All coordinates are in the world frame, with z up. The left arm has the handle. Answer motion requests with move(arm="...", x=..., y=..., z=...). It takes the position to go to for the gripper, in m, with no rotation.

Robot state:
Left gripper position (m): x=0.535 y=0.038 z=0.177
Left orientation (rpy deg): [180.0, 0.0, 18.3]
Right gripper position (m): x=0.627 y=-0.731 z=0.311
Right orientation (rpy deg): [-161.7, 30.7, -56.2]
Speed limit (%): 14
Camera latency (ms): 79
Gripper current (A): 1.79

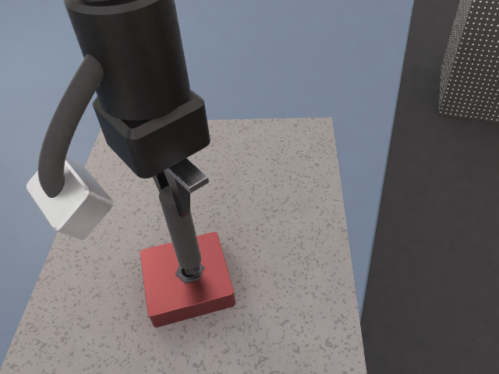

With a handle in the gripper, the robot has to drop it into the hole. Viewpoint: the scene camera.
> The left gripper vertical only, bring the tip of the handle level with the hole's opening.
move(arm="left", x=0.535, y=0.038, z=0.169)
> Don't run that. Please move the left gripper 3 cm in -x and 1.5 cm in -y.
move(arm="left", x=0.505, y=0.023, z=0.177)
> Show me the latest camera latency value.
79 ms
